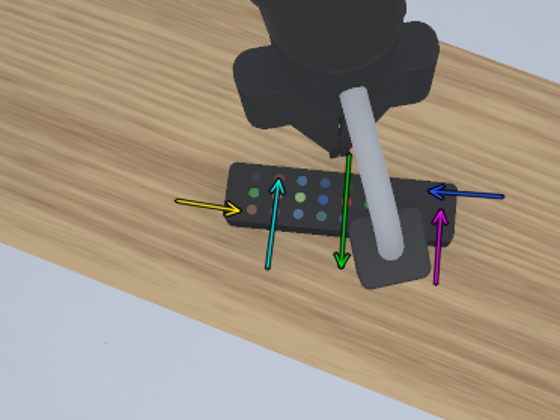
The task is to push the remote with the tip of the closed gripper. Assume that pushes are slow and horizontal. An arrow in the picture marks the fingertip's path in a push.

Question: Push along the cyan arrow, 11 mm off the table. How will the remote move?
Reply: It slides, and turns clockwise by about 25° (seen from above).

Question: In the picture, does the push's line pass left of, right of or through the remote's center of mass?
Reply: Left of it

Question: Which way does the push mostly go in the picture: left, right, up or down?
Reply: up

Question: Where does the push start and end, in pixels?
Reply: From (267, 267) to (278, 180)
